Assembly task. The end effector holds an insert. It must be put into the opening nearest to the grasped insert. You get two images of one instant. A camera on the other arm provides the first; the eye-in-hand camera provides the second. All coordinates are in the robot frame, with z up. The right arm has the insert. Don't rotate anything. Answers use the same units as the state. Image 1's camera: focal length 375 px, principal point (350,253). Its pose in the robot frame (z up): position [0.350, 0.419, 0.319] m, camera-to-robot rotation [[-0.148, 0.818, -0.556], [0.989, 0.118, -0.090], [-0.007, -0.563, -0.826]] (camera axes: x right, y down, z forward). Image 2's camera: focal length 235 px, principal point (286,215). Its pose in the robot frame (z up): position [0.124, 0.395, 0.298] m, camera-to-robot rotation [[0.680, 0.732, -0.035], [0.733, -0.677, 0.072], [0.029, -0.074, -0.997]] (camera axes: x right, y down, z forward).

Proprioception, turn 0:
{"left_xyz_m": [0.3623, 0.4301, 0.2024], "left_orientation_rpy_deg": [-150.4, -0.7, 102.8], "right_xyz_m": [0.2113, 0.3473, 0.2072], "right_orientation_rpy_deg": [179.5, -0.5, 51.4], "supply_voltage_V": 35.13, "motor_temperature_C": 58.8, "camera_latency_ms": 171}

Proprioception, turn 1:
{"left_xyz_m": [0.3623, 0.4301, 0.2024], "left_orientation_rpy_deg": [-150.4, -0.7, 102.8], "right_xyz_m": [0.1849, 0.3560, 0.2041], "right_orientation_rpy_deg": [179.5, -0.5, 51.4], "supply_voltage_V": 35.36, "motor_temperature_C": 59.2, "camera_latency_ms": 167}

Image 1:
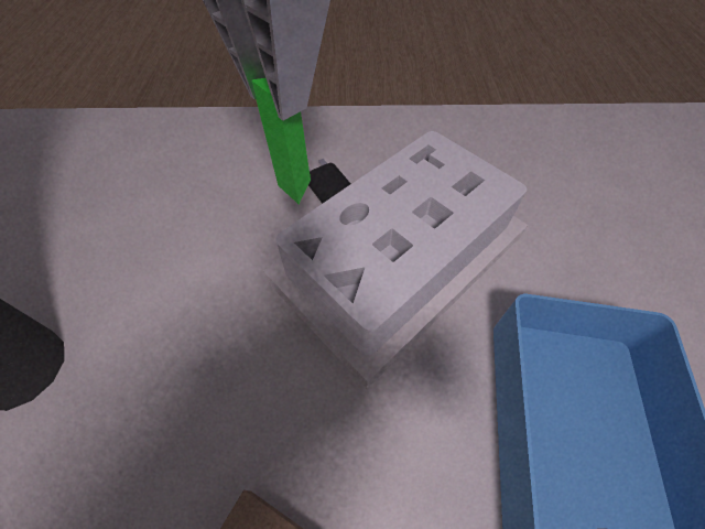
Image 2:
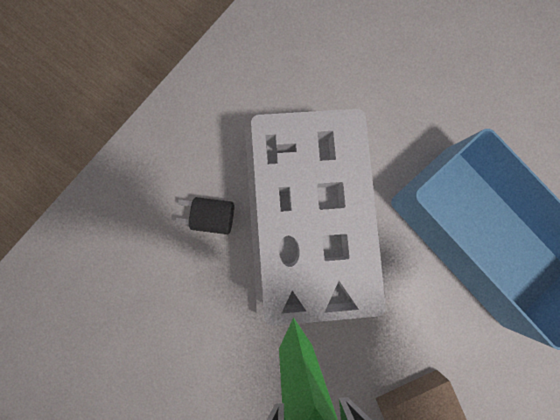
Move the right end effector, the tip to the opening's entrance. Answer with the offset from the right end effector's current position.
[0.0007, 0.0032, -0.0634]
